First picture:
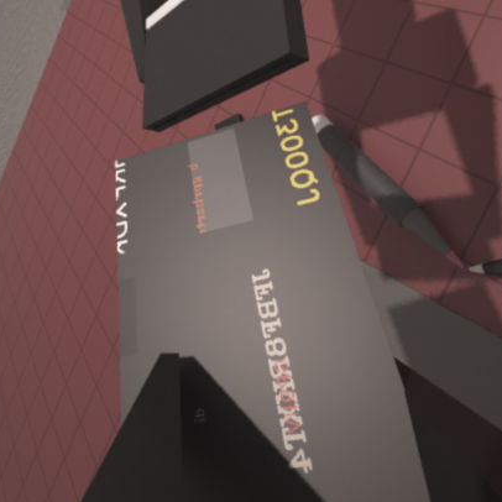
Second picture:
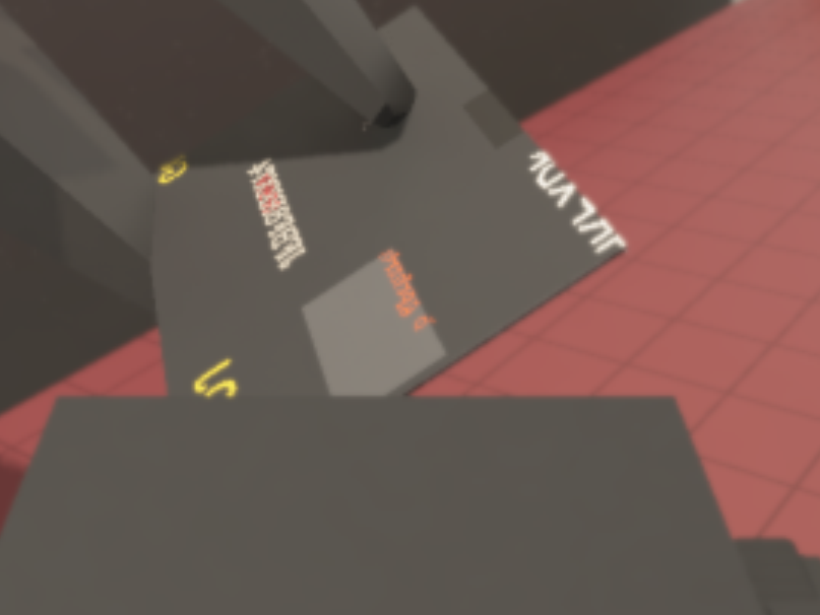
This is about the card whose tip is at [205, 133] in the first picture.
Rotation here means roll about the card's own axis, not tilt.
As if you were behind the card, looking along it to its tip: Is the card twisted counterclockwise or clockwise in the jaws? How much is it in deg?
counterclockwise, 24.8°
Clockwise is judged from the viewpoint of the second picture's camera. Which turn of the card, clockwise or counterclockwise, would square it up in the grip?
counterclockwise
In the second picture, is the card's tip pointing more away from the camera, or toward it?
toward
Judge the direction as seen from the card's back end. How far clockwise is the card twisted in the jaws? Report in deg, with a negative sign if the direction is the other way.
-24.8
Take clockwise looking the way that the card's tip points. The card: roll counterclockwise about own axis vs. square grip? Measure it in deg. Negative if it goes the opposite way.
24.8
